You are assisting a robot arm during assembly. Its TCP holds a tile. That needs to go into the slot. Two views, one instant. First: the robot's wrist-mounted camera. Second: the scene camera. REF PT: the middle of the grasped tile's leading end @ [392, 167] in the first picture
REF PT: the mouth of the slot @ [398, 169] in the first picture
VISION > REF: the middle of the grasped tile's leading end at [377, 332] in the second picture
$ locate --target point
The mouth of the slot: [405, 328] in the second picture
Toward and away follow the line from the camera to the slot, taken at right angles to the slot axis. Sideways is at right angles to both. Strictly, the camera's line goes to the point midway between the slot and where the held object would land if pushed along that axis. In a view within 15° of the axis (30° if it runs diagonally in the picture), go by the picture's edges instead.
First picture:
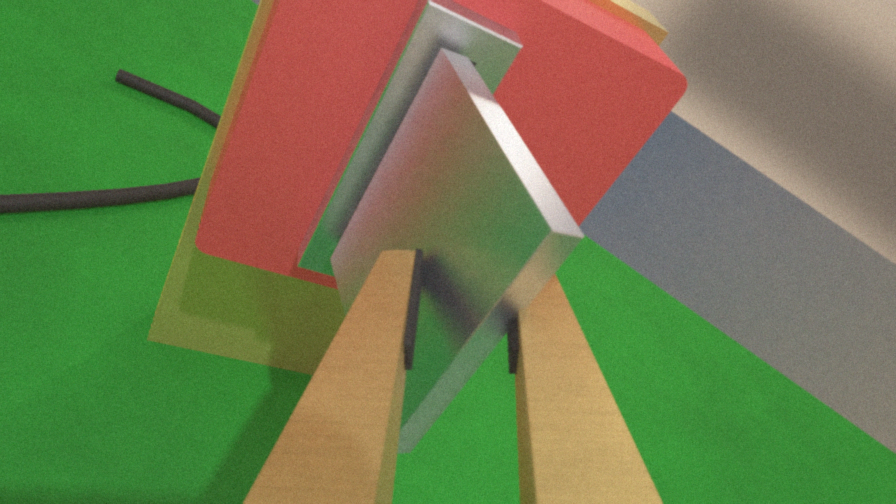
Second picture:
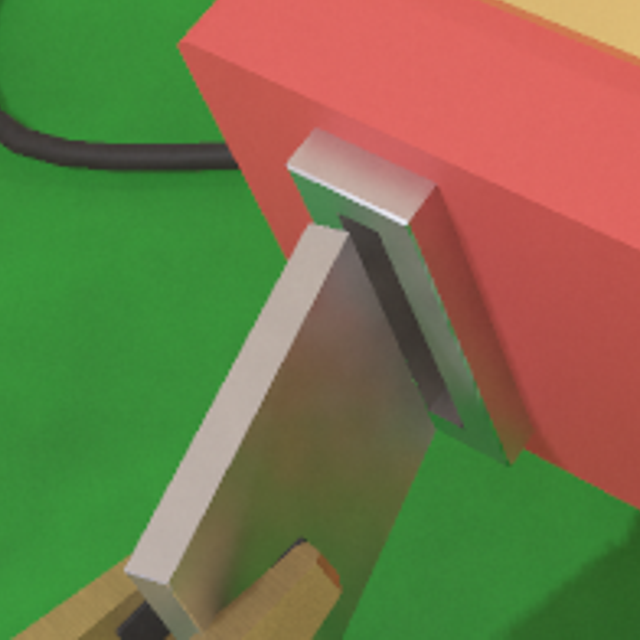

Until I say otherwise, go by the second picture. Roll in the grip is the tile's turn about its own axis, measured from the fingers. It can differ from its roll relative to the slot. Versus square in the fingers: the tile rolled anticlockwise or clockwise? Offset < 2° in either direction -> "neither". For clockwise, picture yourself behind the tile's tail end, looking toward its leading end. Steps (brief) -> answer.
Across its leading end, its midline runs from [358, 327] to [396, 337]
Square in the fingers, that would run from [363, 333] to [391, 331]
So it's rolled about 29° clockwise
Answer: Clockwise
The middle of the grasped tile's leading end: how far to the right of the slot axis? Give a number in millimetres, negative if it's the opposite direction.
-2.9
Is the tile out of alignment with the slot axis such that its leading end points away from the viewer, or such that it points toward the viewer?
Away
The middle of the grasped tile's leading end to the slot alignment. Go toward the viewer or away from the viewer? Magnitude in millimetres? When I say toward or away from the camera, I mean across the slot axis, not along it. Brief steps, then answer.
The second picture: leading end at [377, 332], slot at [405, 328]
The first picture: leading end at [392, 167], slot at [398, 169]
Let g be the gap along the axis, d the offset away from the second picture's camera, and s the offset to the right in the second picture
s ≈ -2.9 mm
In the second picture it looks 2.8 mm out along the axis: 0.96 g + 0.29 d = 2.8
In the first picture it looks -1.2 mm across the axis (right is positive): -0.86 d + 0.51 s = -1.2
Solving: g = 3.0 mm, d = -0.3 mm
Answer: Away, 0.3 mm
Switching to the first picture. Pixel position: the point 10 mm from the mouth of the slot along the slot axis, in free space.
[401, 196]
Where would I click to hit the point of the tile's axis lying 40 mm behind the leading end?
[450, 312]
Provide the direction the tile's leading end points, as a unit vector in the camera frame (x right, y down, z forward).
[-0.31, -0.69, 0.66]
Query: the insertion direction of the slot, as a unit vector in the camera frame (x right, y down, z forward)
[-0.12, -0.65, 0.75]
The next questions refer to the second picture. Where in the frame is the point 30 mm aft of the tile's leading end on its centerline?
[283, 525]
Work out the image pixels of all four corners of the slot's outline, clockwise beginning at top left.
[336, 211], [378, 232], [465, 430], [428, 410]
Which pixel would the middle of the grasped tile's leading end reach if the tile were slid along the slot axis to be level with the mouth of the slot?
[389, 315]
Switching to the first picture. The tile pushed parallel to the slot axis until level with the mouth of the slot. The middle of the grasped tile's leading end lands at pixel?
[391, 159]
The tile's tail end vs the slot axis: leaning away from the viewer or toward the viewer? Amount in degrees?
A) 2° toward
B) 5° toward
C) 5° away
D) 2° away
C
